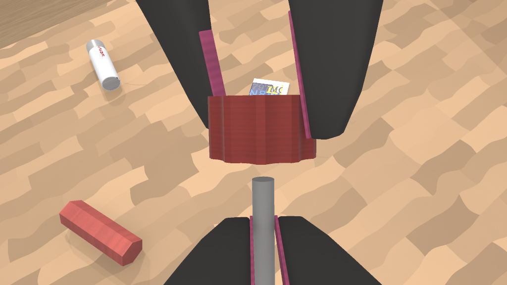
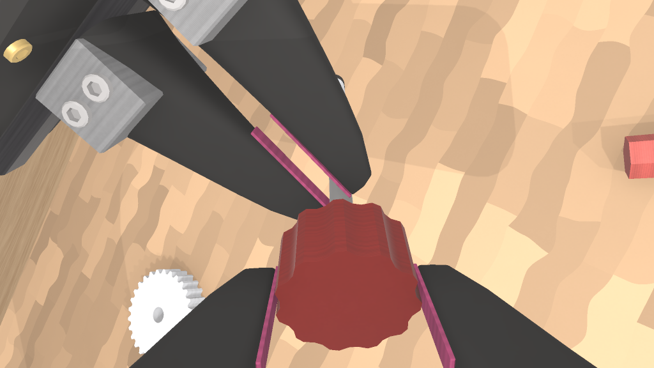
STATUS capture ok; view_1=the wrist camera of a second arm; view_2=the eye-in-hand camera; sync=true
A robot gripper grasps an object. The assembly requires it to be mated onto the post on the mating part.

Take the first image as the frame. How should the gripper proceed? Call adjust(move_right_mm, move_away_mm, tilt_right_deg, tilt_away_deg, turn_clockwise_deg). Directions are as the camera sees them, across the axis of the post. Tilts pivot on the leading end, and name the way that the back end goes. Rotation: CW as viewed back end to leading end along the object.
adjust(0.0, 0.0, 0, 0, 0)
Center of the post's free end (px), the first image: x=263, y=179
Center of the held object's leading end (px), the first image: x=262, y=154
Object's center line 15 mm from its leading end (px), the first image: x=262, y=97
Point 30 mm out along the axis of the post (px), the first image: x=261, y=64
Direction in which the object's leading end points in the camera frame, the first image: [0.01, 0.99, 0.13]
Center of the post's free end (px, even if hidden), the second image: x=343, y=230
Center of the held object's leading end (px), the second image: x=344, y=250
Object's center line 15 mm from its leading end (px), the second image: x=347, y=304
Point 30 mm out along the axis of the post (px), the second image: x=350, y=341
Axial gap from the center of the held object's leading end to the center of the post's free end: 7 mm
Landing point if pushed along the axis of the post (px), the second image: x=343, y=230
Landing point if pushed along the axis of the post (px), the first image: x=263, y=179
